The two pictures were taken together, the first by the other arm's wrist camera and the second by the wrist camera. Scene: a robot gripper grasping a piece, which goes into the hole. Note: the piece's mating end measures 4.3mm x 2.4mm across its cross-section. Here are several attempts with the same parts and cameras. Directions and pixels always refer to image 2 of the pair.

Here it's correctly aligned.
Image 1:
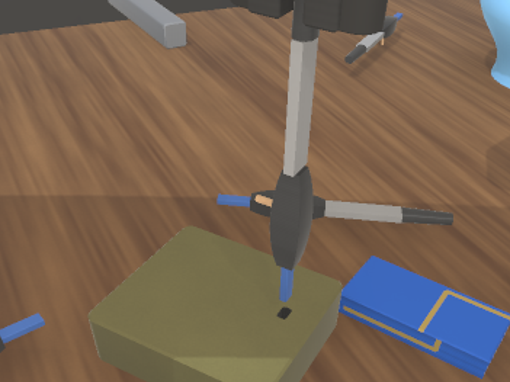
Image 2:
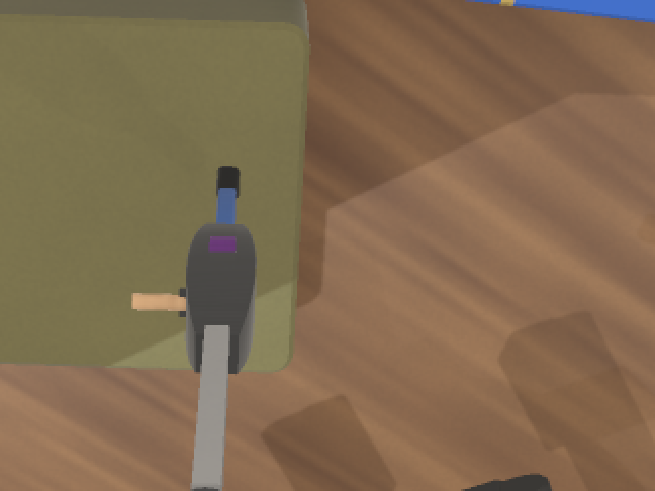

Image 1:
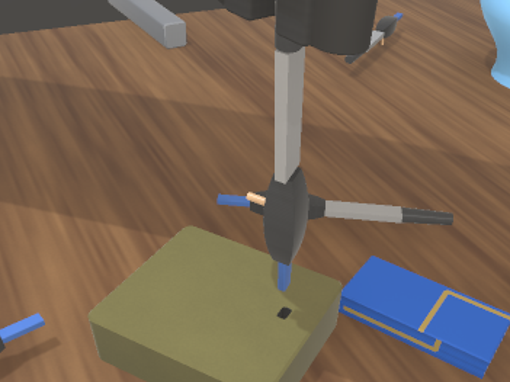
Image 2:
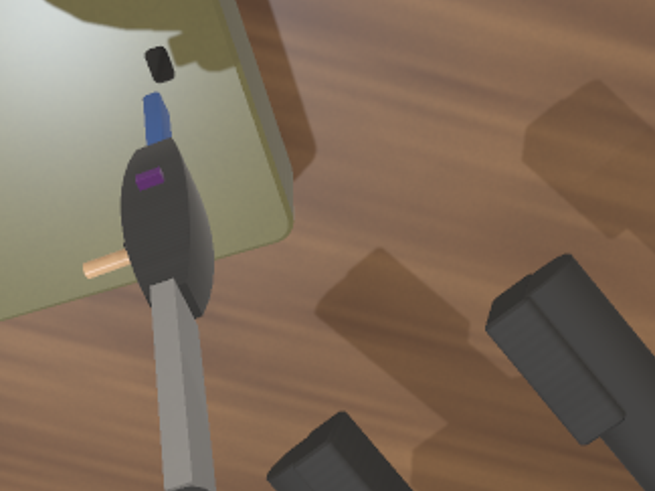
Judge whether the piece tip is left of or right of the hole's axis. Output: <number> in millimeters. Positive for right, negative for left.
+0.7

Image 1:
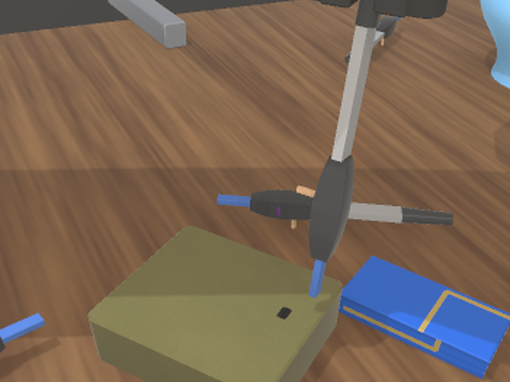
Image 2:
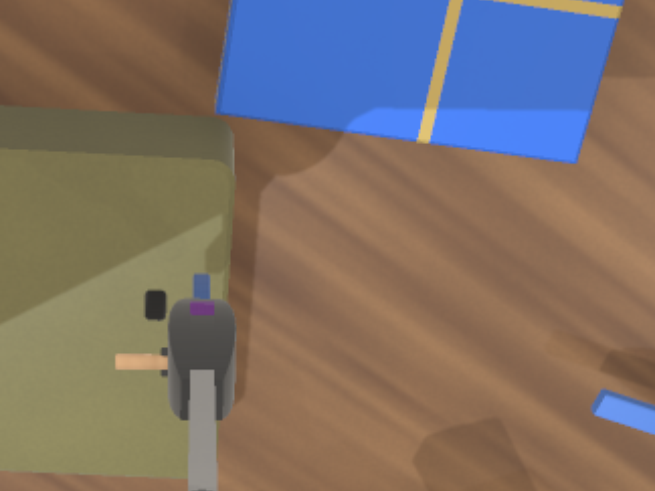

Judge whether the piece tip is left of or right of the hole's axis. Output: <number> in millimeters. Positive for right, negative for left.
+6.5

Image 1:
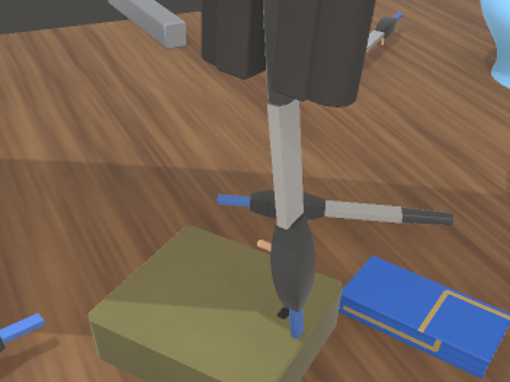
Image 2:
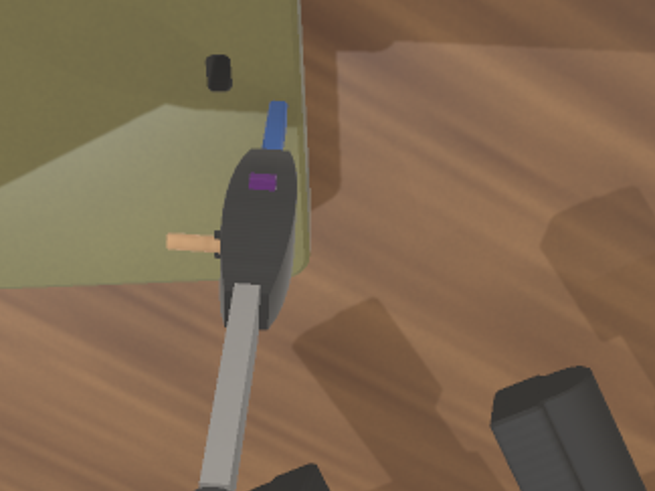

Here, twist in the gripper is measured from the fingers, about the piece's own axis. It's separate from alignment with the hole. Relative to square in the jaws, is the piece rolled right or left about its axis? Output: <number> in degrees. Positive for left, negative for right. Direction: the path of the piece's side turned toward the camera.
0

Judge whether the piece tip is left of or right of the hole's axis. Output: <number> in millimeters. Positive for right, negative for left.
+8.3
